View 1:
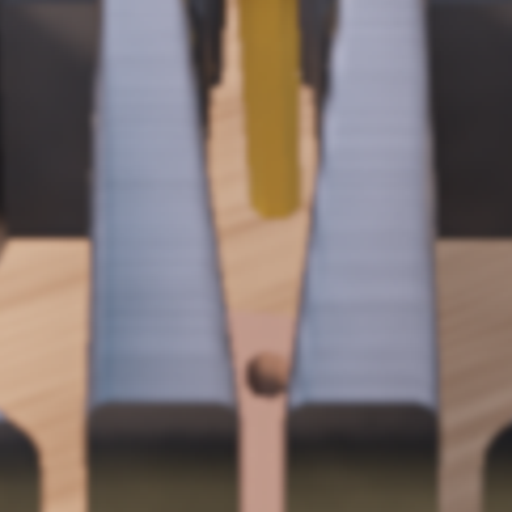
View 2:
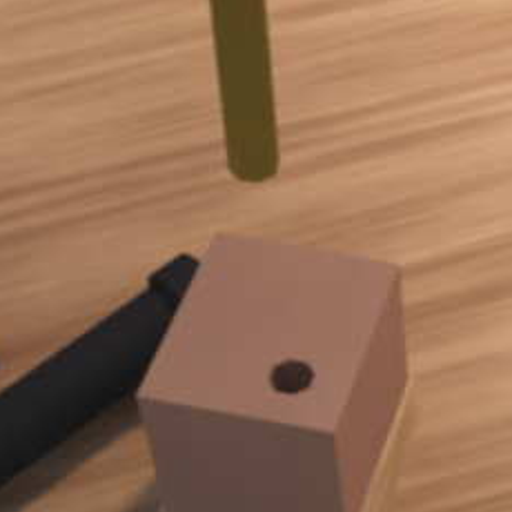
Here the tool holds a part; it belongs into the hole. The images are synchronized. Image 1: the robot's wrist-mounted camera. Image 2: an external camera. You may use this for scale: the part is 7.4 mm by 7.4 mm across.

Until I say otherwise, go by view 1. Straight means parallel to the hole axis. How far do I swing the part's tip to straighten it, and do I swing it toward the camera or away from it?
2°, toward the camera
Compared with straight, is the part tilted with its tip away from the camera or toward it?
It's tilted with its tip away from the camera.
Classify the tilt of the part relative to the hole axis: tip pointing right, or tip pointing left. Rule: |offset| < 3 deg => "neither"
neither
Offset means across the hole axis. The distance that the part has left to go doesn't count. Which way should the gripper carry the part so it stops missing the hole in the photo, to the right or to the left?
It should carry it to the left.
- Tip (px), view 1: (275, 197)
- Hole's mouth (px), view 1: (267, 375)
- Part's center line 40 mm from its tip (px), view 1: (268, 28)
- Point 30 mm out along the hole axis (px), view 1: (268, 276)
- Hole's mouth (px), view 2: (291, 377)
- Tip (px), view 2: (254, 167)
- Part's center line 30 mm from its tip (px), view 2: (238, 11)
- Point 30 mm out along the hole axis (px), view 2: (274, 261)
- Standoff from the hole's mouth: 51 mm
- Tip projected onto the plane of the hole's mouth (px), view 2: (286, 375)
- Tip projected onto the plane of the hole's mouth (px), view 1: (274, 376)
